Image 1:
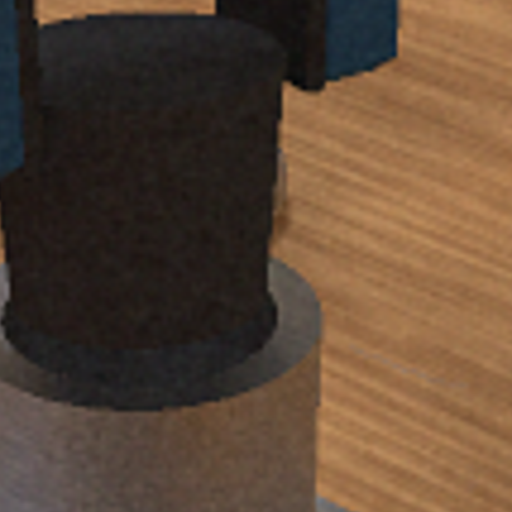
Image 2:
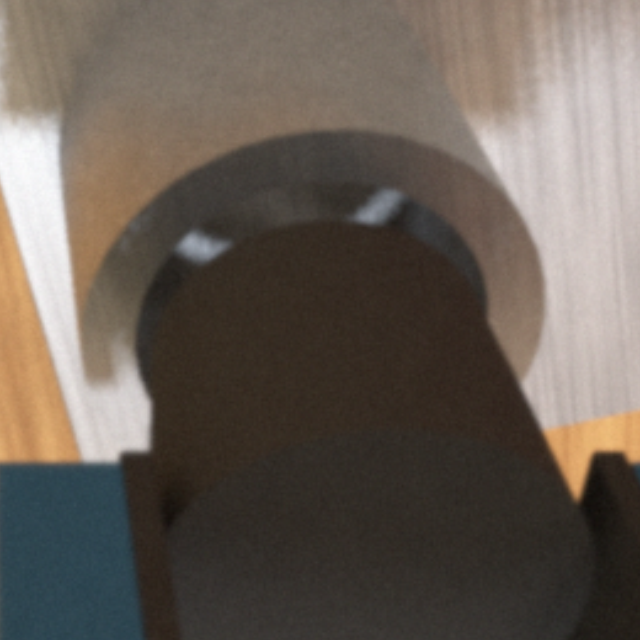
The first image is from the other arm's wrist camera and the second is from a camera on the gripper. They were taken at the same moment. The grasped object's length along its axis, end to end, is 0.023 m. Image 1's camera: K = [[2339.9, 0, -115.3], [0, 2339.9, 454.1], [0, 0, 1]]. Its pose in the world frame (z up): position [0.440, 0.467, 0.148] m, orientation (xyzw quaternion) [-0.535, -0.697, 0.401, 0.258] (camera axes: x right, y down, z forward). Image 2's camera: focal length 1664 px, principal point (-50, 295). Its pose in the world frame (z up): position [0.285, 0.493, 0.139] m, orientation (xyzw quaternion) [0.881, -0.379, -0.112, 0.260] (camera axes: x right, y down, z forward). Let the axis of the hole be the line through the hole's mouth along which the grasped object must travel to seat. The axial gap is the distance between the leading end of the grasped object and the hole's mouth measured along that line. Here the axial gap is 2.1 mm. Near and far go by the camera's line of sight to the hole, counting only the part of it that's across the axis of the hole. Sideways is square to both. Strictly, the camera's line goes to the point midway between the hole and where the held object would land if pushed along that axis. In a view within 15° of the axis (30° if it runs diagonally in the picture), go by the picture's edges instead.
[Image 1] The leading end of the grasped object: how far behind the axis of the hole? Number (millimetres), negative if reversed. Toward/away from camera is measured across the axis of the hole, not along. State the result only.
0.1

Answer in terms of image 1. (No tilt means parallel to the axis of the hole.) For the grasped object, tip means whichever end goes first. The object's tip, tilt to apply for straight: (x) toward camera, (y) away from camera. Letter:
y
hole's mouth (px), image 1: (138, 314)
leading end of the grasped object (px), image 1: (138, 294)
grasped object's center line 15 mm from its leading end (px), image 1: (133, 141)
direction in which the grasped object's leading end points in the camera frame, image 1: [0.08, 0.88, 0.47]
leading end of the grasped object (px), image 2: (315, 353)
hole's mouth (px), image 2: (310, 335)
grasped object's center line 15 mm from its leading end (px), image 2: (347, 501)
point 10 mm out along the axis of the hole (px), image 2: (337, 418)
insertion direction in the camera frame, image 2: [0.00, -0.54, 0.84]
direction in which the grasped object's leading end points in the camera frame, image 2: [0.03, -0.61, 0.79]
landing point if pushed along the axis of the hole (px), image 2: (310, 336)
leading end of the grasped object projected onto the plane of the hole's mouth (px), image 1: (138, 314)

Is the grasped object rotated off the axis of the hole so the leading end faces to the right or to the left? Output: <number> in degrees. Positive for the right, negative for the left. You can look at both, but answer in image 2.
4

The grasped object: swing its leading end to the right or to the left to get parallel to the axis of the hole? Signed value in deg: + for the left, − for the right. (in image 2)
4

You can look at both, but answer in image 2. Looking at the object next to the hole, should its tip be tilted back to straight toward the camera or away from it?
Its tip should be tilted back away from the camera.

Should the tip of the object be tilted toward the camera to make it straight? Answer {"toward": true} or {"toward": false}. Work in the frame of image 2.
{"toward": false}
